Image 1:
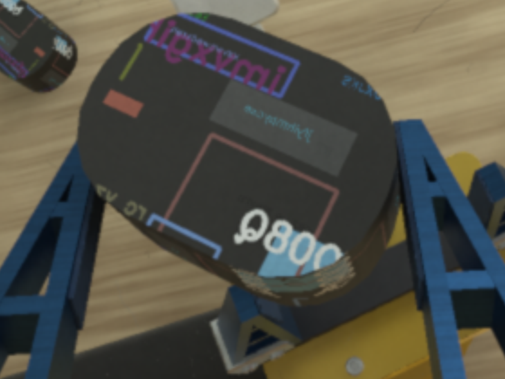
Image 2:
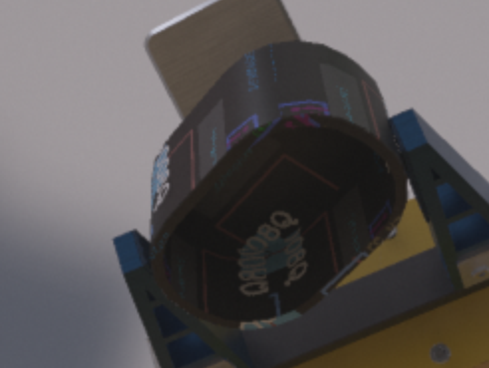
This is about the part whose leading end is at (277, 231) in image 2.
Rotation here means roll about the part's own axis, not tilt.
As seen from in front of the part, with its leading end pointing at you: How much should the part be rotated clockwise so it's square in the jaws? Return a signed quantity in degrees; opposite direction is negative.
29

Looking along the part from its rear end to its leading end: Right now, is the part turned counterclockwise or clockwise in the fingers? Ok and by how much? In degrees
Clockwise, 29°

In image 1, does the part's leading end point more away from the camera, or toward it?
Away
